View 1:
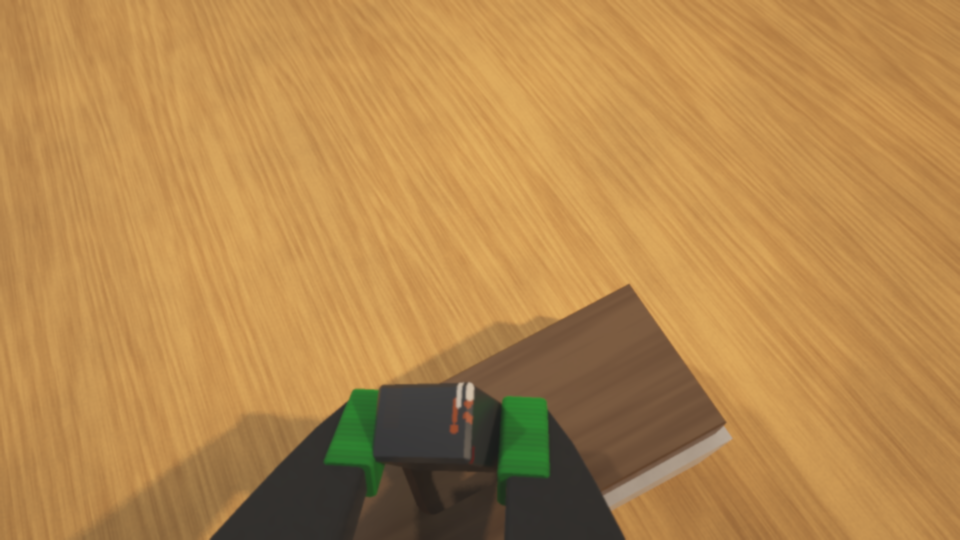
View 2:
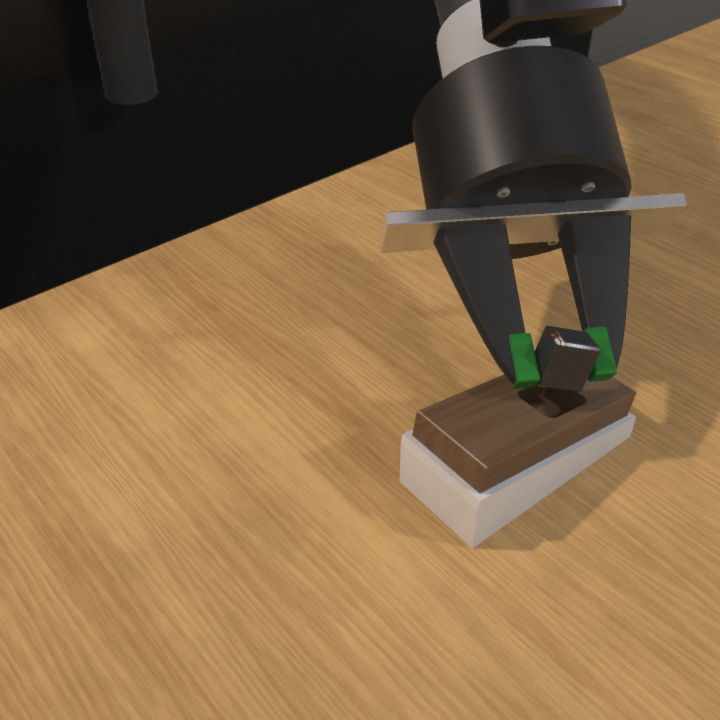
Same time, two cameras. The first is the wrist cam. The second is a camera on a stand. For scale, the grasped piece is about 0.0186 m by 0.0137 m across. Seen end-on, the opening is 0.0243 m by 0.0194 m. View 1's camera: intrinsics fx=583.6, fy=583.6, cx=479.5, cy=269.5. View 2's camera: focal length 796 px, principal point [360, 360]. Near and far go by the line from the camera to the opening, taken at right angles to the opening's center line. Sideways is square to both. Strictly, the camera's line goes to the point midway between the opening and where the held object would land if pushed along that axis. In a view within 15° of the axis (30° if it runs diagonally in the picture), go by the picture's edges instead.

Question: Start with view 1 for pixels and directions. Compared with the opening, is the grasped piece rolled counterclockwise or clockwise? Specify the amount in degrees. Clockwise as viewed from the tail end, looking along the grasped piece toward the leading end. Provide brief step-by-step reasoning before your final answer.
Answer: Across its leading end, its midline runs from [457, 467] to [461, 407]
Matched to the opening, that would run from [471, 463] to [447, 411]
So it's rolled about 29° clockwise
So: clockwise, 29°

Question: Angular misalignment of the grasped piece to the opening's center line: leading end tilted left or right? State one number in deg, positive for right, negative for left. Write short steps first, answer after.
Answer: Leading end at [459, 436]
20 mm back along its center line: [420, 421]
If it were straight, that would be at [437, 415]
The difference has a component of 17.4 px left
At about 5.57 px/mm, that's 17.4 / 5.57 = 3.1 mm
Its tail end leans asin(3.1 / 20) = 9° that way, so its leading end points right
So: 9

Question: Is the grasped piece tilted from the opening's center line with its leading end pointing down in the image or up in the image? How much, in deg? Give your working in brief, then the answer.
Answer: Leading end at [459, 436]
20 mm back along its center line: [420, 421]
If it were straight, that would be at [437, 415]
The difference has a component of 5.3 px down in the image
At about 5.77 px/mm, that's 5.3 / 5.77 = 0.9 mm
Its tail end leans asin(0.9 / 20) = 3° that way, so its leading end points up in the image
So: up, 3°

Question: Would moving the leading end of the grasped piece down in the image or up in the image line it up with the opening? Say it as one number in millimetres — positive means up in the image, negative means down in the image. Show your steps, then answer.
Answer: Leading end at [459, 436], opening at [455, 451]
Gap along the axis ≈ 9.3 mm
Pushed straight in, it lands at [467, 444]
Its miss has a component of 6.6 px up in the image
Scale that way ≈ 4.71 px/mm
Offset = 6.6 / 4.71 = 1.4 mm
So: -1.4
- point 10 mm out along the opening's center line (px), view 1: [446, 443]
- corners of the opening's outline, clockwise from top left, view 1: [389, 437], [485, 386], [525, 465], [423, 521]
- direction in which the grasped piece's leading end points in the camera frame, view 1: [0.31, 0.38, 0.87]
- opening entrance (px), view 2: [552, 397]
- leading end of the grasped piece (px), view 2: [553, 380]
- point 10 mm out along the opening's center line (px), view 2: [558, 376]
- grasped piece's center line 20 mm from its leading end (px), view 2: [573, 337]
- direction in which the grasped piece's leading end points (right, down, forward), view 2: [-0.26, 0.84, 0.48]
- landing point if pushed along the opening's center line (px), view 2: [547, 399]

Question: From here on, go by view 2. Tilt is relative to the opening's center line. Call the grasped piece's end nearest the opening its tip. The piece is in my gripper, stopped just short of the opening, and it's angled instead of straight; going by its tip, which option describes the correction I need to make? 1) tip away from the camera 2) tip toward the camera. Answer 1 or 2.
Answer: 1

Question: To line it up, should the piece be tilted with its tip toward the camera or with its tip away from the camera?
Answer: Tilt it 7° with its tip away from the camera.

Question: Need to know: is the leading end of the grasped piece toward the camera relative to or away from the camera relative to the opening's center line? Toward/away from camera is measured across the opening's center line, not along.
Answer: toward
